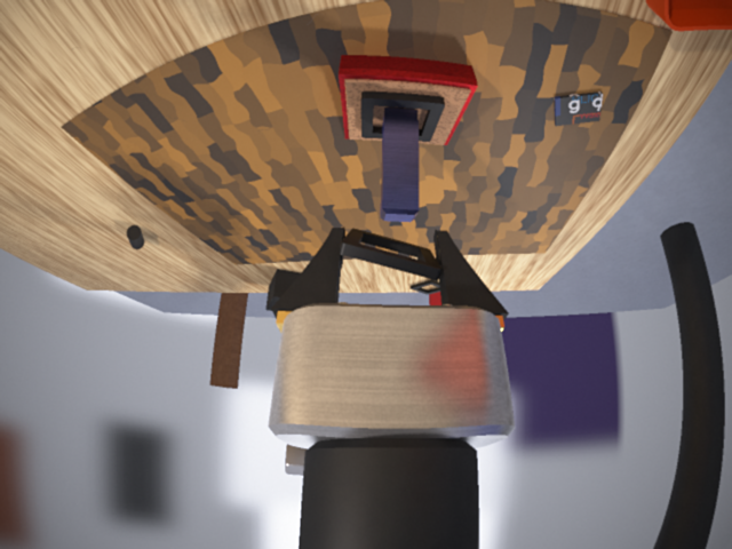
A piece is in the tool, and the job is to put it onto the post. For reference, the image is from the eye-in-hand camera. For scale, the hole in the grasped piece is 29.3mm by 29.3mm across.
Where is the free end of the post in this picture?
(398, 218)

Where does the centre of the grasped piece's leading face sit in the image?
(391, 245)

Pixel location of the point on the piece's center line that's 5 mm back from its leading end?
(389, 256)

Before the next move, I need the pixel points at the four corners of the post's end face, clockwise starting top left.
(385, 213), (414, 215), (410, 222), (384, 220)

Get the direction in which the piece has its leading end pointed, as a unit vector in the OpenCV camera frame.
[0.25, -0.93, -0.28]

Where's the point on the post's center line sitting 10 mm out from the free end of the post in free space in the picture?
(398, 237)

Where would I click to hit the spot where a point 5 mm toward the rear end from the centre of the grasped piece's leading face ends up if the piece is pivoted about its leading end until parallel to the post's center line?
(391, 256)

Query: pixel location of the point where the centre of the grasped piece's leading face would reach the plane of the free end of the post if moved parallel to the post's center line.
(392, 211)

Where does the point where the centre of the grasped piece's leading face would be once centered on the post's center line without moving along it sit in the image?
(398, 250)

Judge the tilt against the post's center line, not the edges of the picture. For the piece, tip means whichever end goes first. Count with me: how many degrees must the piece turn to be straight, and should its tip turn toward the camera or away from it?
20.7 degrees, away from the camera.

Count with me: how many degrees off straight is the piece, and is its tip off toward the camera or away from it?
20.7 degrees, toward the camera.

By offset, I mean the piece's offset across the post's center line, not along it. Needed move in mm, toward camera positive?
-11.2 mm

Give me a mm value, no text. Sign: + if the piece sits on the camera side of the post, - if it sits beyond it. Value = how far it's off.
11.2

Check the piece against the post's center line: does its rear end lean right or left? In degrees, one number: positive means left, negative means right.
14.1

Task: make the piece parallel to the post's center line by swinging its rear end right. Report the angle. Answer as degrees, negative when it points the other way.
14.1

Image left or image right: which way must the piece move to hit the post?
Image right

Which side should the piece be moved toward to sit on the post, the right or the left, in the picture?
right
